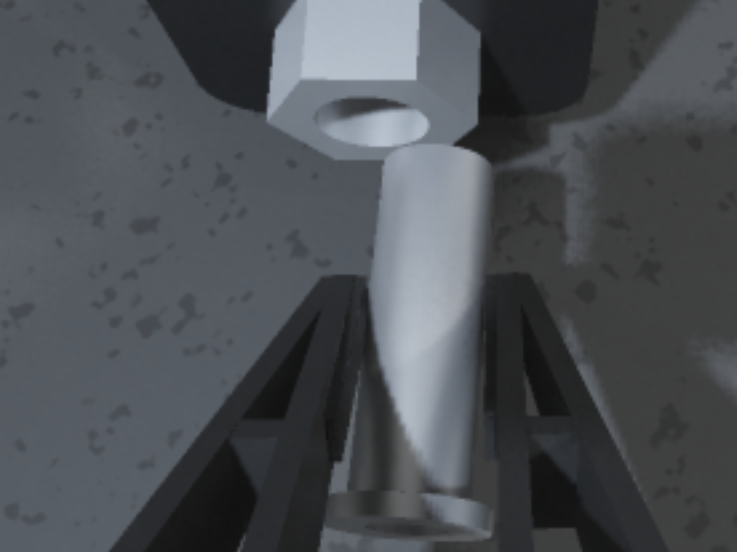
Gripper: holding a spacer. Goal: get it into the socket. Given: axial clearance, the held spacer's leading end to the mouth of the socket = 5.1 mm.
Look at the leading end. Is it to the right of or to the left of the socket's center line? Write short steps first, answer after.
Leading end at (439, 170), socket at (371, 123)
Gap along the axis ≈ 5.1 mm
Pushed straight in, it lands at (441, 121)
Its miss has a component of 69.5 px to the right
Scale that way ≈ 10.35 px/mm
Offset = 69.5 / 10.35 = 6.7 mm
Final answer: Right

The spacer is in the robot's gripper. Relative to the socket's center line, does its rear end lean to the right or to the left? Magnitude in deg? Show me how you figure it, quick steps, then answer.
Leading end at (439, 170)
30 mm back along its center line: (410, 486)
If it were straight, that would be at (426, 490)
The difference has a component of 16.8 px to the left
At about 11.71 px/mm, that's 16.8 / 11.71 = 1.4 mm
Its rear end leans asin(1.4 / 30) = 3° that way, so its leading end points to the right
Final answer: Left, 3 deg

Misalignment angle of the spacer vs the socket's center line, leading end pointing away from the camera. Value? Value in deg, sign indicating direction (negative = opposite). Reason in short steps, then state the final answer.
Leading end at (439, 170)
30 mm back along its center line: (410, 486)
If it were straight, that would be at (426, 490)
The difference has a component of 2.2 px nearer to the camera
At about 1.28 px/mm, that's 2.2 / 1.28 = 1.7 mm
Its rear end leans asin(1.7 / 30) = 3° that way, so its leading end points further from the camera
Final answer: 3

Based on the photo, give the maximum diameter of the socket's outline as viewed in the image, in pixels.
115 px

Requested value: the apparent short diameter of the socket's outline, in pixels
49 px

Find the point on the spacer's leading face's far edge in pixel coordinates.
(436, 193)

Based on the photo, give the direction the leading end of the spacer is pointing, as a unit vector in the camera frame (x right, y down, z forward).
[0.06, -0.93, 0.37]

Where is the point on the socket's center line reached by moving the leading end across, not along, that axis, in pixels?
(368, 171)
